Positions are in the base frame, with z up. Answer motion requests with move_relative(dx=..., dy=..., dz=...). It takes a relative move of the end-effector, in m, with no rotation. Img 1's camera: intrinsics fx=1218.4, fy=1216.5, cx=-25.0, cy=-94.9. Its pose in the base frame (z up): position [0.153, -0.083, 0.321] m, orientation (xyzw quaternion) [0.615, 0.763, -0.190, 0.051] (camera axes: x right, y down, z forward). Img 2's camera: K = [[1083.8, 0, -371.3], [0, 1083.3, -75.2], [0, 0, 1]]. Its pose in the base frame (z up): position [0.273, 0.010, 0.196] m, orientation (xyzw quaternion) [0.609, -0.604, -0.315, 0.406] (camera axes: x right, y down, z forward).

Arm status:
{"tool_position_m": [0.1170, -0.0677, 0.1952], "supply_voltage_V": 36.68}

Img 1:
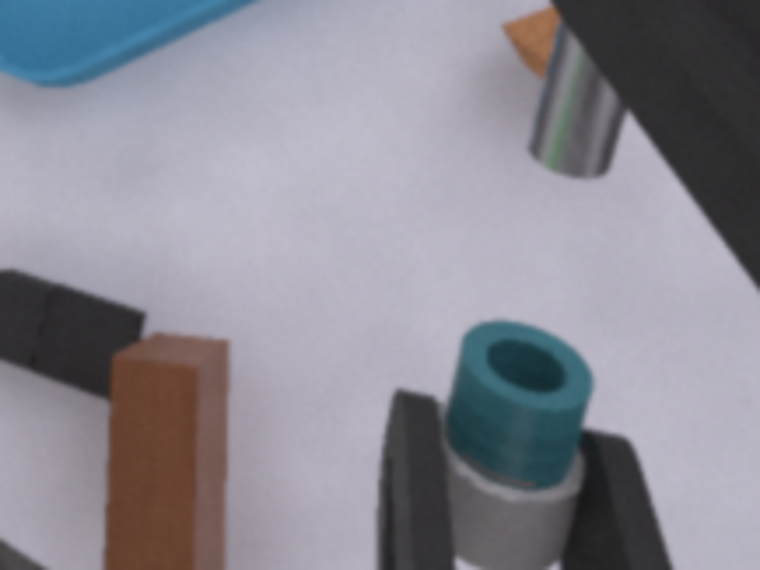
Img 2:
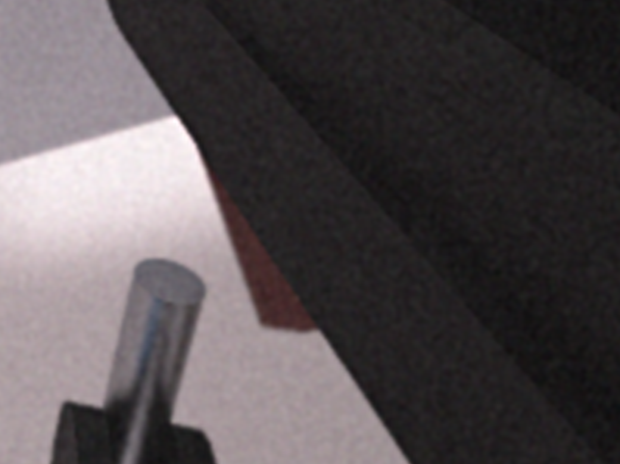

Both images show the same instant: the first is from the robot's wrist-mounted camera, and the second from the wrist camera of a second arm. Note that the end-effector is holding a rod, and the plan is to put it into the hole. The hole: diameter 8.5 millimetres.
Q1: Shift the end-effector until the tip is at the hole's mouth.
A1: move_relative(dx=0.0231, dy=0.0013, dz=-0.0187)
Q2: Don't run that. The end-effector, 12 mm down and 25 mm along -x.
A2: move_relative(dx=-0.0250, dy=0.0000, dz=-0.0120)
